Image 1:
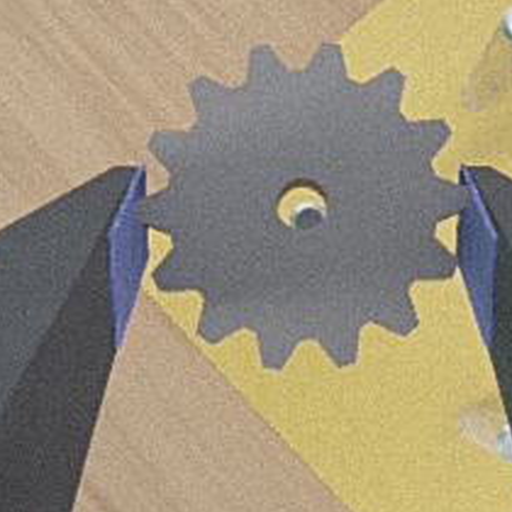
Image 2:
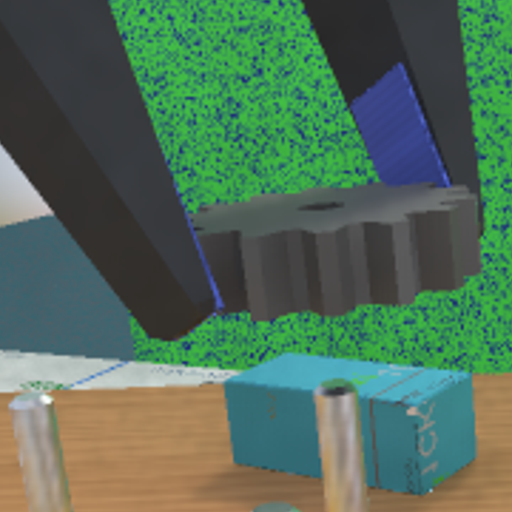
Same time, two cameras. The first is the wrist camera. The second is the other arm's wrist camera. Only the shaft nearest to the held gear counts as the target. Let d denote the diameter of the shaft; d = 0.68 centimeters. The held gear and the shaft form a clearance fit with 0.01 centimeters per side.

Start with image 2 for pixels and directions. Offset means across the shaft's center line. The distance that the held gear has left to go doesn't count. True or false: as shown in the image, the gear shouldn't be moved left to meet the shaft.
False
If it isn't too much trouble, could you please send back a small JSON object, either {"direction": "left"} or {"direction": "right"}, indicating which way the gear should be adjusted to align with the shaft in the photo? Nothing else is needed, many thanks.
{"direction": "left"}
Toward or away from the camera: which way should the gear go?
Toward the camera
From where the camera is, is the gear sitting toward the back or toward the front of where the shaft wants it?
back
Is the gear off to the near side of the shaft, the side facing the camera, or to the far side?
far
